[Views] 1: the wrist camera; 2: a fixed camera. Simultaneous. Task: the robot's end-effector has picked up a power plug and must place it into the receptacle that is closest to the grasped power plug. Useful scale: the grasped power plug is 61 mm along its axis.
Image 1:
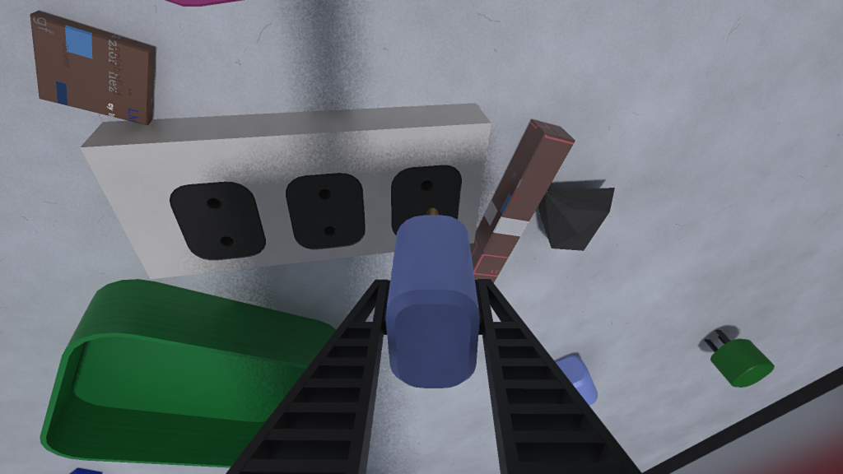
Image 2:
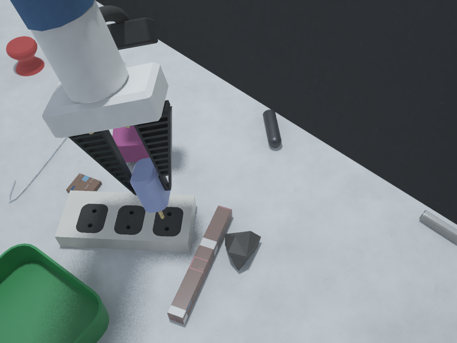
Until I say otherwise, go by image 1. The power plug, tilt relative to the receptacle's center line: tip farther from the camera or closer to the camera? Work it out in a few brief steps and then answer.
Tip at (432, 233)
50 mm back along its center line: (432, 321)
If it were straight, that would be at (468, 332)
The difference has a component of 18.4 px closer to the camera
At about 1.99 px/mm, that's 18.4 / 1.99 = 9.2 mm
Its back end leans asin(9.2 / 50) = 11° that way, so its tip points farther from the camera
So: farther
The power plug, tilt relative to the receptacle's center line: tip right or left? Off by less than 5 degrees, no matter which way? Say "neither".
right
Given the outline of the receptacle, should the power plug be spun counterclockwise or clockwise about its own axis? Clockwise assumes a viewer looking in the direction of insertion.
clockwise
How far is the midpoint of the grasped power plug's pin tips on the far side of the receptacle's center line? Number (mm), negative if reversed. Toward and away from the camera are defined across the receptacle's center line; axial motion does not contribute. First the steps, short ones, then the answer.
Image 1: tip at (432, 233), receptacle at (426, 204)
Image 2: tip at (164, 210), receptacle at (168, 221)
Let g be the gap along the axis, d the offset away from image 1's camera, and s the offset to the right in image 1
s ≈ -1.5 mm
In image 1 it looks 11.6 mm out along the axis: 0.6 g + 0.8 d + 0.01 s = 11.6
In image 2 it looks 11.8 mm out along the axis: 0.56 g - 0.83 d - 0.01 s = 11.8
Solving: g = 20.2 mm, d = -0.6 mm
So: -0.6
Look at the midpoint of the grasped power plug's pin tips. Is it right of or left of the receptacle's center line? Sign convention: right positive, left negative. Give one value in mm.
-1.5
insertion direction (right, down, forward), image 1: [-0.20, -0.62, 0.75]
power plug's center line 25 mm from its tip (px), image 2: (156, 194)
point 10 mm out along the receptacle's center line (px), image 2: (166, 216)
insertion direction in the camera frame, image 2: [0.03, 0.63, 0.78]
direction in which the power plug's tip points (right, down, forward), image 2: [0.25, 0.71, 0.66]
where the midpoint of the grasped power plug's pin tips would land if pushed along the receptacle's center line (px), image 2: (166, 221)
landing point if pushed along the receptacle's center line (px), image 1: (422, 204)
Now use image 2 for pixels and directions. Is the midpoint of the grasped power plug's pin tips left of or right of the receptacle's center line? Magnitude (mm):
1.5 mm left
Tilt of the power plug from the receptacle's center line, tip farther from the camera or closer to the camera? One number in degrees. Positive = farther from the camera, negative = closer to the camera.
-11
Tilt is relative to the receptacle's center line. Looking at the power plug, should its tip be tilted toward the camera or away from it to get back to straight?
away
